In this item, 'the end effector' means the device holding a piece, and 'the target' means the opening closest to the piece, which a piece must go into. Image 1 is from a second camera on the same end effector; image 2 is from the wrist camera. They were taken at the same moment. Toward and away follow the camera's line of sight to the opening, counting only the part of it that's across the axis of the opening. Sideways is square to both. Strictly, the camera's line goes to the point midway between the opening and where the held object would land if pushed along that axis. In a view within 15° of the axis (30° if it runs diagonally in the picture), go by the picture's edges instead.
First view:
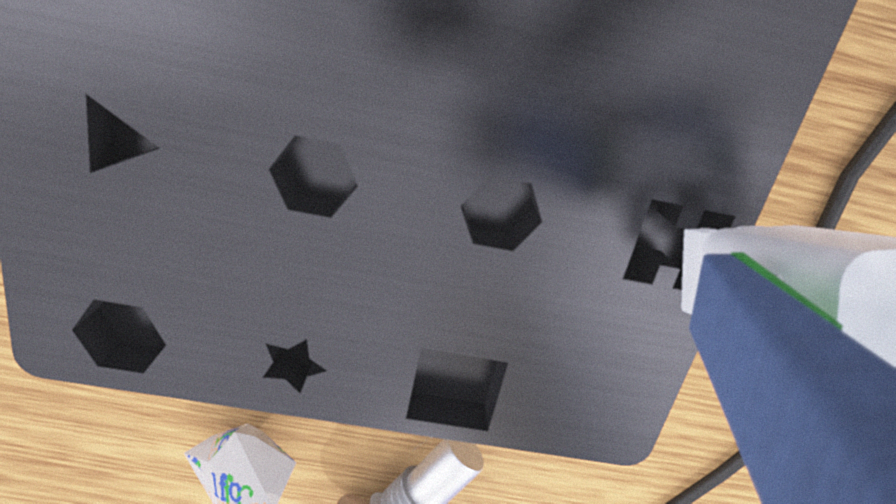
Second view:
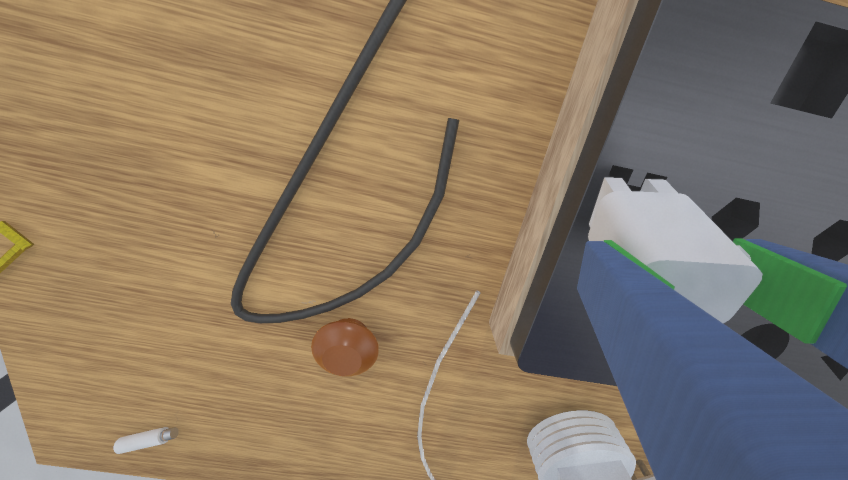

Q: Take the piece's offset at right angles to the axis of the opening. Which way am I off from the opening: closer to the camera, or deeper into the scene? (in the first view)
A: Deeper into the scene.
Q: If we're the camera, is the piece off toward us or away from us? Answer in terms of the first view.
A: away from us
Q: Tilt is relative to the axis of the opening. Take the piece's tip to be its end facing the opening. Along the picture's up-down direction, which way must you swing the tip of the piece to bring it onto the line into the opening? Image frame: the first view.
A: Upward
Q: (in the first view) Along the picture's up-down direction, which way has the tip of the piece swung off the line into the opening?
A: Downward
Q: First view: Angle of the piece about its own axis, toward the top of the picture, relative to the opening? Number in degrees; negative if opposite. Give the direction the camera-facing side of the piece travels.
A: -12
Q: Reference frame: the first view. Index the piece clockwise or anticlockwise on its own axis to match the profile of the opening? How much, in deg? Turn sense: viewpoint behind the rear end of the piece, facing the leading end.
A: clockwise, 12°
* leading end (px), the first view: (718, 267)
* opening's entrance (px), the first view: (677, 248)
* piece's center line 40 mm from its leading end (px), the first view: (886, 311)
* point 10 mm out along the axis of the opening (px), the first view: (696, 265)
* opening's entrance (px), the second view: (627, 199)
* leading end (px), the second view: (624, 201)
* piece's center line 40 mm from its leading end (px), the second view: (677, 284)
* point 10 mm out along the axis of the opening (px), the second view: (644, 207)
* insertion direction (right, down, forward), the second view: [-0.02, -0.39, 0.92]
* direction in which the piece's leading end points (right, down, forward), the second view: [0.13, -0.60, 0.79]
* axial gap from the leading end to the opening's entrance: 8.1 mm
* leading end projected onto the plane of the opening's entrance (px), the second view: (611, 195)
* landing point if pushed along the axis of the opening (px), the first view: (702, 253)
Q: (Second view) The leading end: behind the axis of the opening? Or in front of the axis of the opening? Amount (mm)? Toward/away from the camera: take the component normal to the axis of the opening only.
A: in front, 6.3 mm
